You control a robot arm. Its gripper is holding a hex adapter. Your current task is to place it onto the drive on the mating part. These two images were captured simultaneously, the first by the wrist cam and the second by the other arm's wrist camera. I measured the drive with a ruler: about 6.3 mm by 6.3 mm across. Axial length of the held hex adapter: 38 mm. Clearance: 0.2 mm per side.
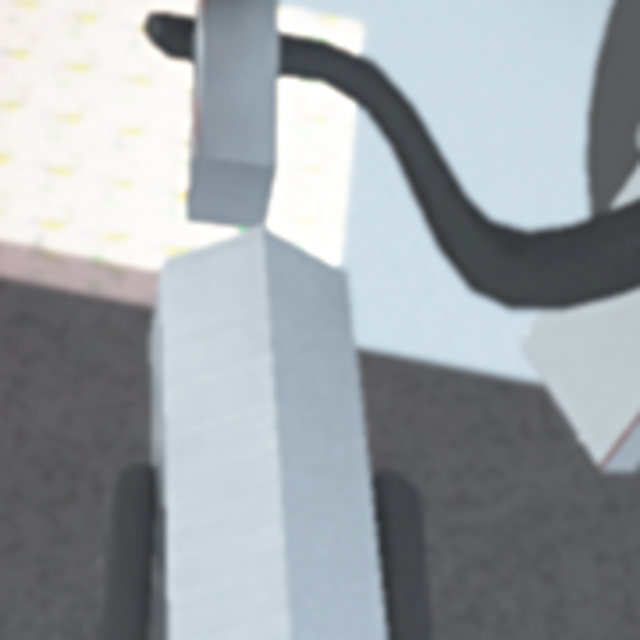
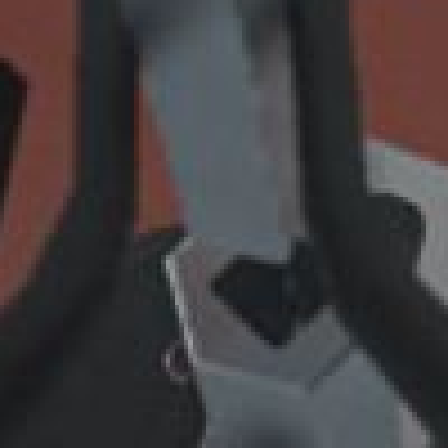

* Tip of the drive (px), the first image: (230, 195)
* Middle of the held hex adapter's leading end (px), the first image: (247, 301)
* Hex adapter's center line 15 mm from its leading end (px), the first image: (257, 458)
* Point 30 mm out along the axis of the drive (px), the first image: (220, 495)
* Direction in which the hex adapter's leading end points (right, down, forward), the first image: [-0.04, -0.79, 0.61]
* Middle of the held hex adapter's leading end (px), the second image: (277, 284)
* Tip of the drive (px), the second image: (250, 206)
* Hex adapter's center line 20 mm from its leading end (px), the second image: (296, 386)
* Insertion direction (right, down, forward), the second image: [-0.11, -0.41, -0.90]
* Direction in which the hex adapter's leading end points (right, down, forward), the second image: [-0.12, -0.47, -0.87]
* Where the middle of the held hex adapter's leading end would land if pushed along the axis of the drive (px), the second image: (267, 236)
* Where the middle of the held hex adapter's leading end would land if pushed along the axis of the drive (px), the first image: (249, 214)
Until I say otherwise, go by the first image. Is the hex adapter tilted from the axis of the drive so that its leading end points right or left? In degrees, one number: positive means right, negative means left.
-3
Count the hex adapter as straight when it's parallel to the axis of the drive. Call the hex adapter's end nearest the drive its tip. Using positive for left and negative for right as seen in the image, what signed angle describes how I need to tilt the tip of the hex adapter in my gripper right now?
-3°
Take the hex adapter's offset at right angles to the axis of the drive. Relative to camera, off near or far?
Far
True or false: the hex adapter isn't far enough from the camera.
False
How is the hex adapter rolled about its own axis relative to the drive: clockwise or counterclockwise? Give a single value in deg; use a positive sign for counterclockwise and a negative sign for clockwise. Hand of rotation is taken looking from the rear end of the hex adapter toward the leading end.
31
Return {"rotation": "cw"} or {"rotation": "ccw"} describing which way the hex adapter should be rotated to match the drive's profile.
{"rotation": "cw"}
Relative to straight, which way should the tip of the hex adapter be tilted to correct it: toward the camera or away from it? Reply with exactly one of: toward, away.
away
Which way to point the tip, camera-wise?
Away from the camera.
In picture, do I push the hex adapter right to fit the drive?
No
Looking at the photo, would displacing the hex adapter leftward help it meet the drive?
Yes
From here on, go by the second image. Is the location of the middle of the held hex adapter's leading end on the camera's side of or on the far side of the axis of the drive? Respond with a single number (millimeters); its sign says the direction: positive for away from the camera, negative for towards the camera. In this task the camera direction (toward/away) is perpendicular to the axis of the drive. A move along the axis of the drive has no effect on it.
-2.2
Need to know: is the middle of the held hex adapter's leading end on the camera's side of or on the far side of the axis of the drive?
Camera's side
